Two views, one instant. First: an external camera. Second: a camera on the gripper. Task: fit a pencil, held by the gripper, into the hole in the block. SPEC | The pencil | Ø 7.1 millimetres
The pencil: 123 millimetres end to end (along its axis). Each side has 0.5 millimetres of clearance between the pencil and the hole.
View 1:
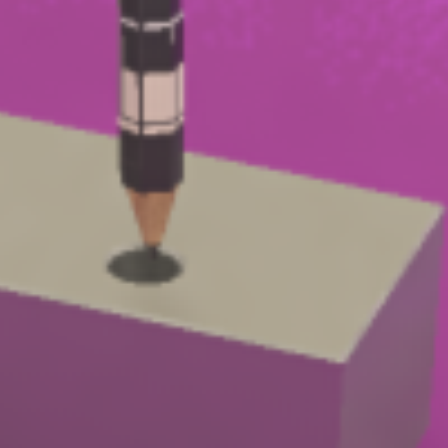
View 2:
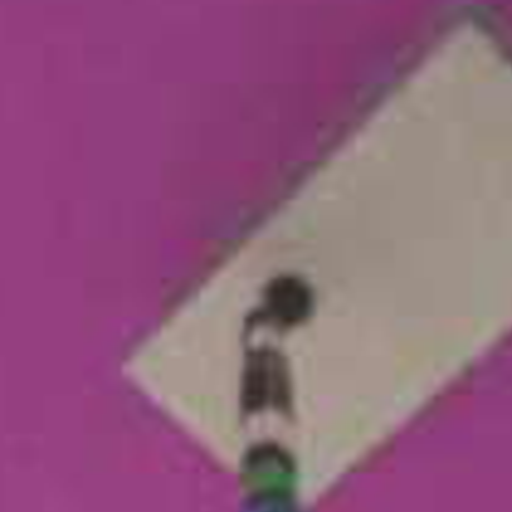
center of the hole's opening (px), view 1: (144, 263)
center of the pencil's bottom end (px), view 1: (152, 259)
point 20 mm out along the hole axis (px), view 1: (150, 104)
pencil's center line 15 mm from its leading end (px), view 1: (151, 132)
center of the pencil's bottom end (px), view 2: (262, 304)
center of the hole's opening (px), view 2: (287, 302)
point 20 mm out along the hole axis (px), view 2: (272, 355)
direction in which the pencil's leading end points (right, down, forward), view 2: [0.00, -0.55, 0.84]
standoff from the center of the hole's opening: 2.5 mm
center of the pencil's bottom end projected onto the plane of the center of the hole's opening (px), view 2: (264, 297)
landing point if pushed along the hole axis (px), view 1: (152, 279)
